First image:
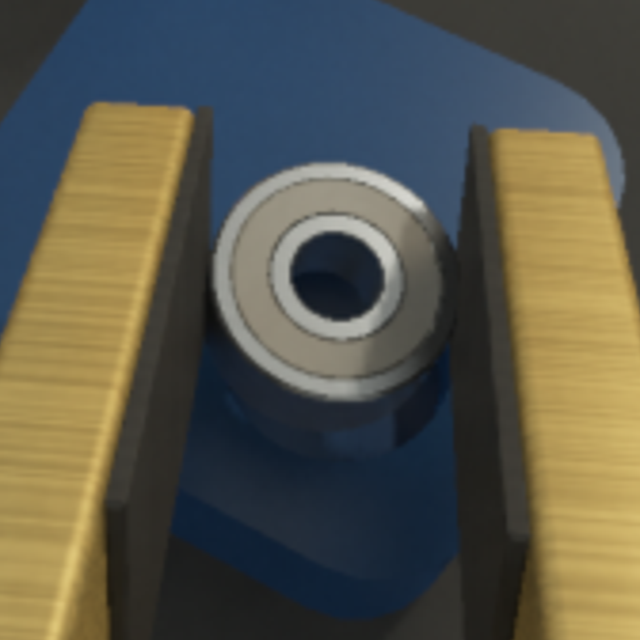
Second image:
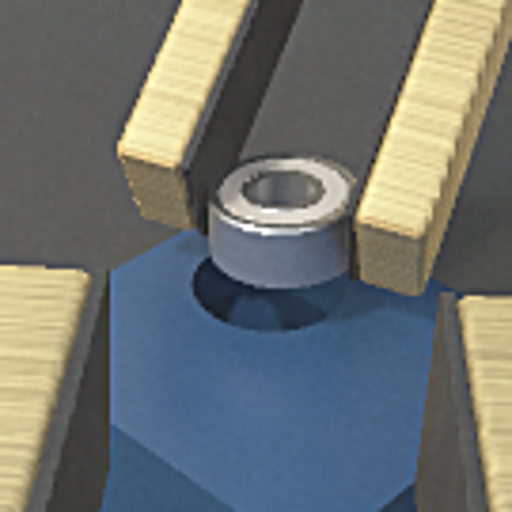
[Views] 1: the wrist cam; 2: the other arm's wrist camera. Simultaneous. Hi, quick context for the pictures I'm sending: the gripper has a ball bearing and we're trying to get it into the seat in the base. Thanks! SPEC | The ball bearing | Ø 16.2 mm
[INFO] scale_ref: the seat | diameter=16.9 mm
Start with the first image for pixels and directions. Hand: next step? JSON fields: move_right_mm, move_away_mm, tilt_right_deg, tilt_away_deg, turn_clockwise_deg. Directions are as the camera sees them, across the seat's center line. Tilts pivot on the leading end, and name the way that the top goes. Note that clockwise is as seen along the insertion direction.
{"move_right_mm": 1.6, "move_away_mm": 0.3, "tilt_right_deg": -4, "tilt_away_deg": -1, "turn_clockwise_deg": 0}
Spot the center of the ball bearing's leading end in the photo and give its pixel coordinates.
[320, 313]
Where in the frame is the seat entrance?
[336, 343]
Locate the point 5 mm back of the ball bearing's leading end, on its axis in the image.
[332, 286]
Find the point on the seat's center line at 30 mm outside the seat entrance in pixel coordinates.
[389, 157]
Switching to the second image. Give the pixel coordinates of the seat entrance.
[267, 284]
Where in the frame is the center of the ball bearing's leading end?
[284, 245]
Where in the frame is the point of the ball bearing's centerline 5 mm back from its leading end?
[283, 206]
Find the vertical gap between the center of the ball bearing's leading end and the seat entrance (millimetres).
6 mm
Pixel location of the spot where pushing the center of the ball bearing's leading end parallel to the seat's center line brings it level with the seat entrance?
[281, 288]
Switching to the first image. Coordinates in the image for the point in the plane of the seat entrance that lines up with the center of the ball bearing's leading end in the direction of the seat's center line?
[313, 341]
